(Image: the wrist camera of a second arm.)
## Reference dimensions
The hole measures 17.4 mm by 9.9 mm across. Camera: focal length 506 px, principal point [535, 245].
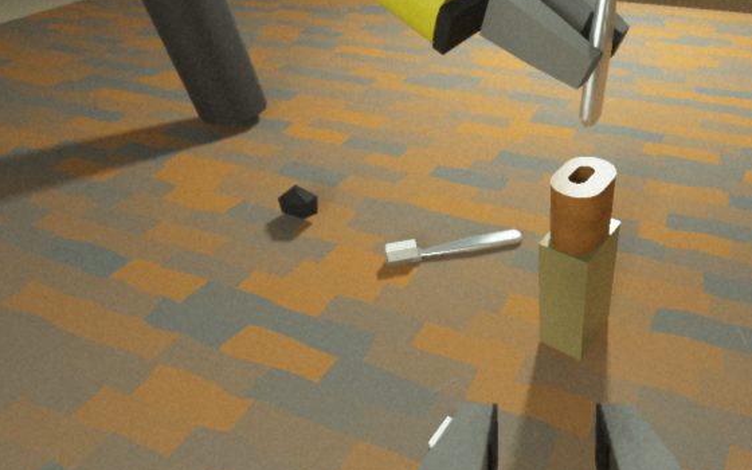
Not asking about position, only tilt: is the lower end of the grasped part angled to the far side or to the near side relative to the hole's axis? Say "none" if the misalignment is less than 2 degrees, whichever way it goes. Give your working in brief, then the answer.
If it were straight, the grasped part would be seen about 62° from end-on
It's seen about 71° from end-on
Its rear end leans 71 - 62 = 9° to the far side, so its lower end points to the near side
Final answer: Near side
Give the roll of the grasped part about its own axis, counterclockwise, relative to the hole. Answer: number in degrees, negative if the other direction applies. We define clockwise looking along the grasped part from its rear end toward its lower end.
0
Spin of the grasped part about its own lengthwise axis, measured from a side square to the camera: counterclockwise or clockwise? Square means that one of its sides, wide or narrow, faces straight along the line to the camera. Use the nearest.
Clockwise
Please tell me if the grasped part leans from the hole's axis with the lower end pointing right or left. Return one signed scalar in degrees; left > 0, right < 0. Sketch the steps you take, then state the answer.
Lower end at [588, 124]
30 mm back along its center line: [598, 55]
If it were straight, that would be at [592, 58]
The difference has a component of 5.9 px right
At about 2.4 px/mm, that's 5.9 / 2.4 = 2.5 mm
Its rear end leans asin(2.5 / 30) = 5° that way, so its lower end points left
Final answer: 5
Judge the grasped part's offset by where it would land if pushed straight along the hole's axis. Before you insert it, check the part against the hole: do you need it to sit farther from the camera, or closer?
Farther
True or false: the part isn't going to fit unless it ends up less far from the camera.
False
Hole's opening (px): [581, 174]
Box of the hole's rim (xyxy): [568, 165, 595, 183]
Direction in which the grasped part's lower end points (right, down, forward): [-0.08, 0.84, 0.54]
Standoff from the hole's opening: 28.7 mm
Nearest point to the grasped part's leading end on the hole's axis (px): [584, 121]
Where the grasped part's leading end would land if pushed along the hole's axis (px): [585, 177]
